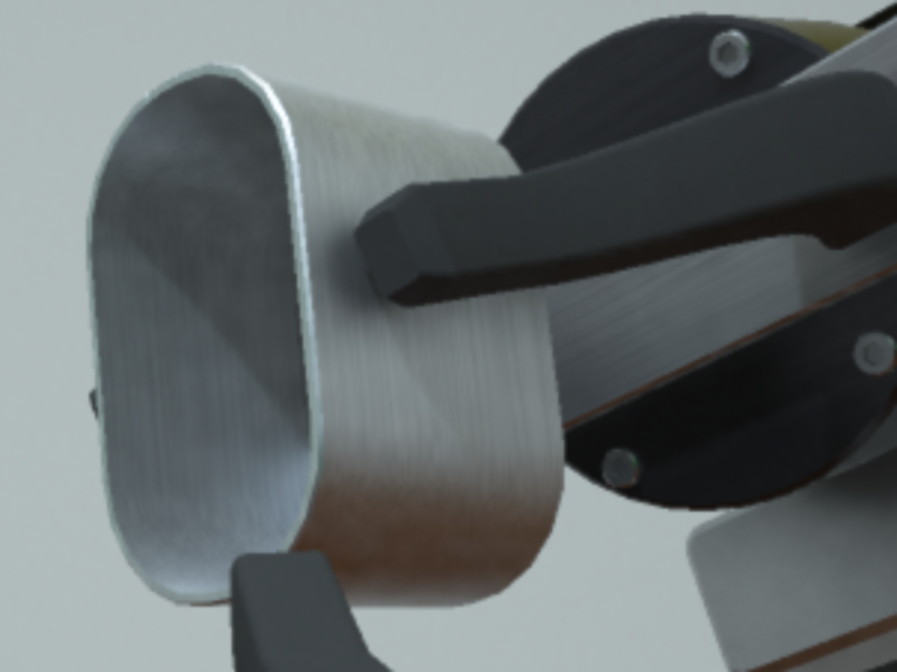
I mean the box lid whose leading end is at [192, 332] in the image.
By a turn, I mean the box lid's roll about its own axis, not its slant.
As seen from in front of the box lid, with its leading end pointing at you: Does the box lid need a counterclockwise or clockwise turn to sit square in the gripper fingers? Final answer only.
Counterclockwise
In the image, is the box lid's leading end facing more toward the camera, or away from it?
Toward
